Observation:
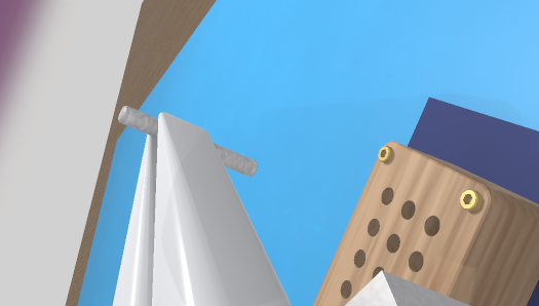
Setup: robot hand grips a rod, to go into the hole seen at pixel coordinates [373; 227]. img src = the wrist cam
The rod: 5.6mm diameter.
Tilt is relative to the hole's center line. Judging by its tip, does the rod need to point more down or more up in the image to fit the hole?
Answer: up
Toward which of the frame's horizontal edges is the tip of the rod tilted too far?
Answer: Toward the bottom edge
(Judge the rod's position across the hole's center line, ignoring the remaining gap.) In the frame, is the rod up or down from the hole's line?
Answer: It's up from the line in the frame.
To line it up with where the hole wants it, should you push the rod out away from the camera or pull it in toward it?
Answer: Push out
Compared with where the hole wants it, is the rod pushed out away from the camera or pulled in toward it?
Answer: Pulled in
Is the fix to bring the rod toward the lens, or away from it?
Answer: Away from the lens, 2.6 mm.
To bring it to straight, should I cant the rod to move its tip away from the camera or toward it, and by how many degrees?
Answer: Tip toward the camera, 2°
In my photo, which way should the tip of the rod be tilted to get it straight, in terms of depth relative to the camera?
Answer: Toward the camera
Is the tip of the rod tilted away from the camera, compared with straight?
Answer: Yes
